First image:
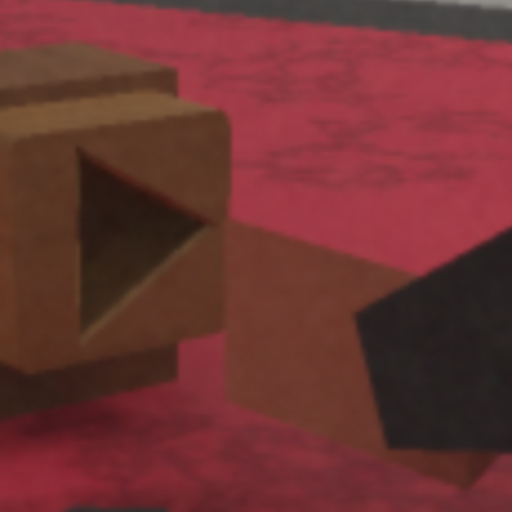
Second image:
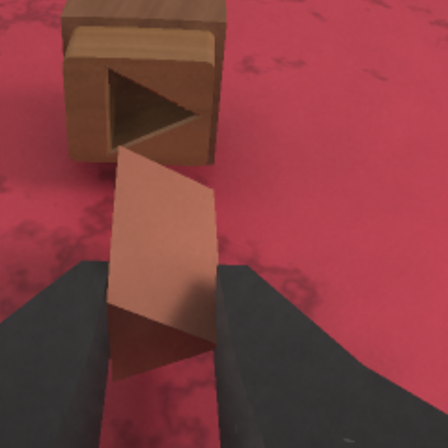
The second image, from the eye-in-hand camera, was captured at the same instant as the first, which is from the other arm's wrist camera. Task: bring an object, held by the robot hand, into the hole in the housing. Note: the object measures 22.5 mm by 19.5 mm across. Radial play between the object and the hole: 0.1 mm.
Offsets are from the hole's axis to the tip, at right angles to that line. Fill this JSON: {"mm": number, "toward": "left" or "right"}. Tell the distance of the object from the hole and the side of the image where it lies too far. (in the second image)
{"mm": 5, "toward": "right"}
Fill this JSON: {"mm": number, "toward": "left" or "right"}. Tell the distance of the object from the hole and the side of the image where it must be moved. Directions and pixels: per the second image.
{"mm": 5, "toward": "left"}
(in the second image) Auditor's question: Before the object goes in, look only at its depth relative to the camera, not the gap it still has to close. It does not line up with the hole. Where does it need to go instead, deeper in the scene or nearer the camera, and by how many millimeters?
Nearer the camera, 3 mm
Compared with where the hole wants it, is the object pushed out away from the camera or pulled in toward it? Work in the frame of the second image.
Pushed out
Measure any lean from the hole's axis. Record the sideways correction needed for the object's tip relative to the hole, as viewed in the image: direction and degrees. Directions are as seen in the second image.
Right, 2°
